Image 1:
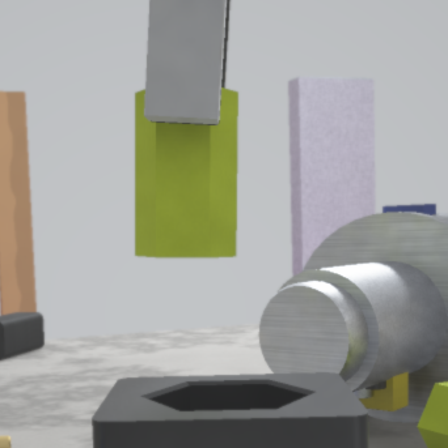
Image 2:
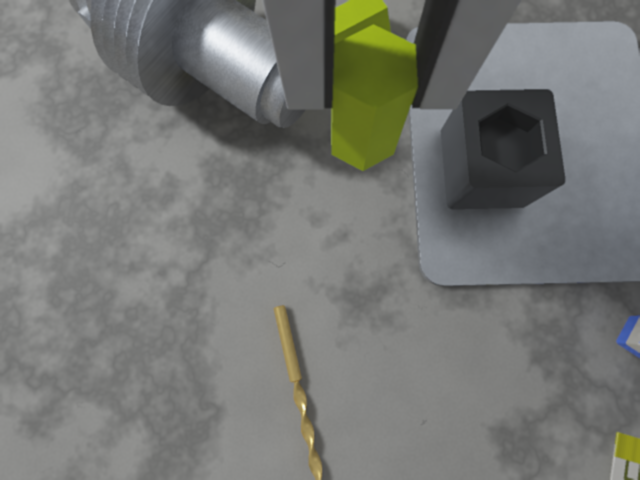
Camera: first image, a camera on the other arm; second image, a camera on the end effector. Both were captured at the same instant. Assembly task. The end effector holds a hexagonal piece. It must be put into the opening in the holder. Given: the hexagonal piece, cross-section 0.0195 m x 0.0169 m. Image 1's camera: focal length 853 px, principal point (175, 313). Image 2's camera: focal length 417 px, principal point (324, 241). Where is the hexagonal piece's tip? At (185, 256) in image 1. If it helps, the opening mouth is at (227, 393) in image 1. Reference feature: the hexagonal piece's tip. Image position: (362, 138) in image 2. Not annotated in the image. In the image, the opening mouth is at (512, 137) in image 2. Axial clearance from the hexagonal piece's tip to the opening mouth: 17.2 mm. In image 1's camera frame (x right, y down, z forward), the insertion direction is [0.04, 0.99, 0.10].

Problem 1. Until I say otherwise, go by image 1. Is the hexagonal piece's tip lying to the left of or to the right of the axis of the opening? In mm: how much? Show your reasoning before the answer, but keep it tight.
Tip at (185, 256), opening at (227, 393)
Gap along the axis ≈ 17.2 mm
Pushed straight in, it lands at (188, 345)
Its miss has a component of 36.6 px to the left
Scale that way ≈ 6.06 px/mm
Offset = 36.6 / 6.06 = 6.0 mm
Answer: Left, 6.0 mm
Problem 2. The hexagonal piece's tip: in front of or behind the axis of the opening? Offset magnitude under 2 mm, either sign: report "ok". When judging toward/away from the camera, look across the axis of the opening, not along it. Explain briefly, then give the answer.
Image 1: tip at (185, 256), opening at (227, 393)
Image 2: tip at (362, 138), opening at (512, 137)
Let g be the gap along the axis, d the offset away from image 1's camera, and s the offset to the right in image 1
s ≈ -6.0 mm
In image 1 it looks 26.6 mm out along the axis: 0.98 g + 0.19 d + 0.01 s = 26.6
In image 2 it looks -24.6 mm out along the axis: 0.56 g - 0.62 d + 0.55 s = -24.6
Solving: g = 17.5 mm, d = 50.1 mm
Answer: Behind
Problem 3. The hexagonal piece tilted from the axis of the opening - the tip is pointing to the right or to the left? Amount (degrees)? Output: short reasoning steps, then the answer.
Tip at (185, 256)
20 mm back along its center line: (186, 151)
If it were straight, that would be at (181, 151)
The difference has a component of 4.2 px to the right
At about 5.26 px/mm, that's 4.2 / 5.26 = 0.8 mm
Its top leans asin(0.8 / 20) = 2° that way, so its tip points to the left
Answer: Left, 2 degrees
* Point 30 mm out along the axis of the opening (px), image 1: (221, 171)
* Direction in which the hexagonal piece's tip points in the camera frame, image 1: [0.00, 1.00, 0.10]
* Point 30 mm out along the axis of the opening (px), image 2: (565, 84)
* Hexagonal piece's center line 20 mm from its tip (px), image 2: (369, 96)
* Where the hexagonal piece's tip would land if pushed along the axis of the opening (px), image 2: (357, 162)
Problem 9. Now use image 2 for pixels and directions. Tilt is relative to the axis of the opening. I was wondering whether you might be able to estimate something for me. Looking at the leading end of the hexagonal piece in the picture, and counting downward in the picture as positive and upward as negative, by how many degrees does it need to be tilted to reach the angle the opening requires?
-2°
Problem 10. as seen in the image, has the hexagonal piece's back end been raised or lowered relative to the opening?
it's been raised.
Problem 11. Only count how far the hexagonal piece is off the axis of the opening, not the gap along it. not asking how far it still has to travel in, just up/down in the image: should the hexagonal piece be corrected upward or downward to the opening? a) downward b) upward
b
